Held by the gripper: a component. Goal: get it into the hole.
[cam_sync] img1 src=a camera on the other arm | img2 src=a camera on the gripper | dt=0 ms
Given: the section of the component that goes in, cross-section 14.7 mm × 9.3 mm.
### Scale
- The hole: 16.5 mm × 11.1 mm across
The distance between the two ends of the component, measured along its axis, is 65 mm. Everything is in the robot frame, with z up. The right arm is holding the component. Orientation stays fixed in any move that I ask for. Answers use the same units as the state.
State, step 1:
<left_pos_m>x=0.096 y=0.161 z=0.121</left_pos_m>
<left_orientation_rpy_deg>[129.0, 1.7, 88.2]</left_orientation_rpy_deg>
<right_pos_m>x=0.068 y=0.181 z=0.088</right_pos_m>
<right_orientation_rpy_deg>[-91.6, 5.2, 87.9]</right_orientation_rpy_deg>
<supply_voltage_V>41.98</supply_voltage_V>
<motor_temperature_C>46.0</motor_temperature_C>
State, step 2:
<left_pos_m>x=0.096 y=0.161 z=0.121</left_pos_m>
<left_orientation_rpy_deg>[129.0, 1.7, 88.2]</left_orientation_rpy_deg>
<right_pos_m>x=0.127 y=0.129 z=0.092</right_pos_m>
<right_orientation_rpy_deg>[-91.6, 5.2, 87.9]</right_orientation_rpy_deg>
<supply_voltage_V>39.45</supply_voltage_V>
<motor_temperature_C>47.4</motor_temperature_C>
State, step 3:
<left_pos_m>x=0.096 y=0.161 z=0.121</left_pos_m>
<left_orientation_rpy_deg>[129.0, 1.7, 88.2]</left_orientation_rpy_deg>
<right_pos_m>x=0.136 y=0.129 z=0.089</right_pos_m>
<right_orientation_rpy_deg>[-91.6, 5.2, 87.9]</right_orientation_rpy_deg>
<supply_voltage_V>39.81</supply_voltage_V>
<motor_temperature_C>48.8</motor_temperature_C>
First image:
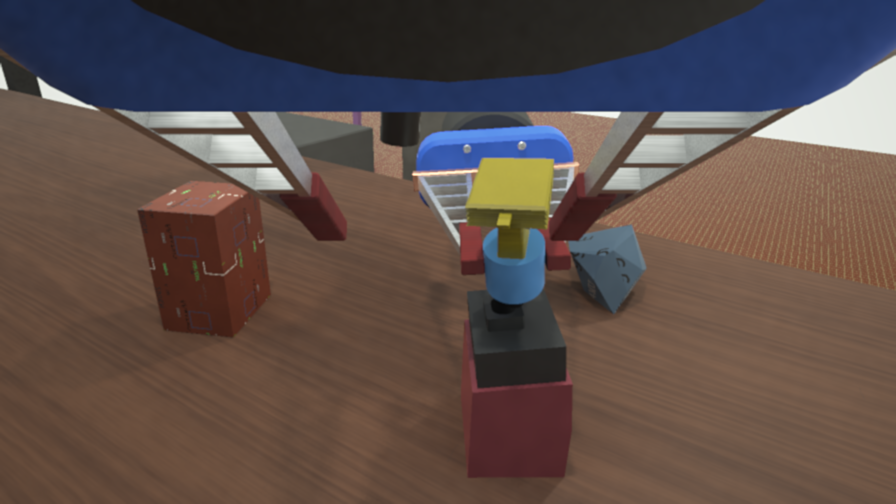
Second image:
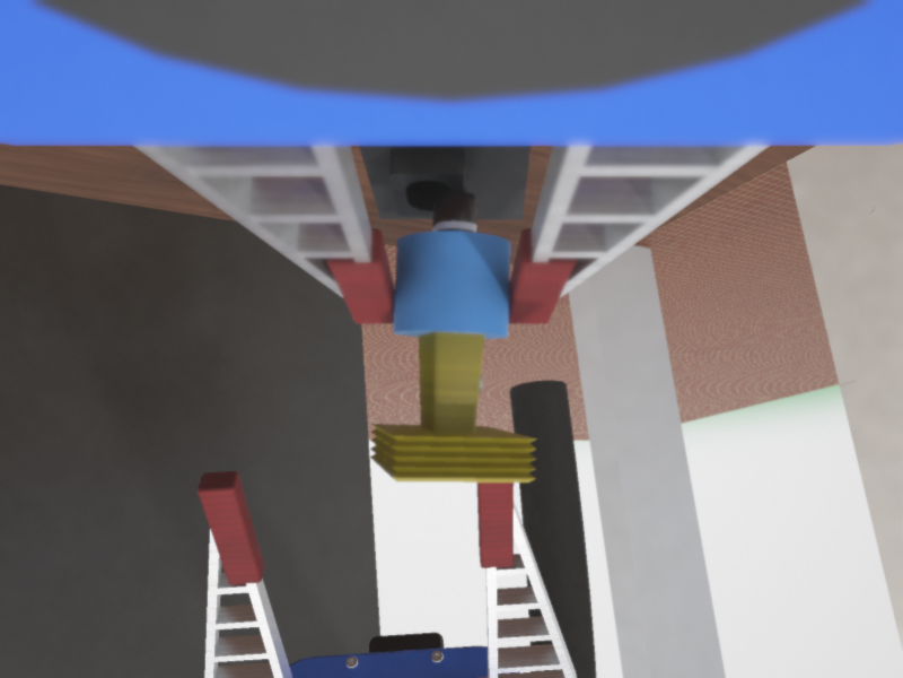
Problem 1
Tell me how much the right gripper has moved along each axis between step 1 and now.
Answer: x=0.068 y=-0.052 z=0.001
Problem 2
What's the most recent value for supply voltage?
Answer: 39.81 V
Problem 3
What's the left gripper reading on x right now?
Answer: 0.096 m
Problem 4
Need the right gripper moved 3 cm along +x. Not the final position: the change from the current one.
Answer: x=0.030 y=0.000 z=0.000
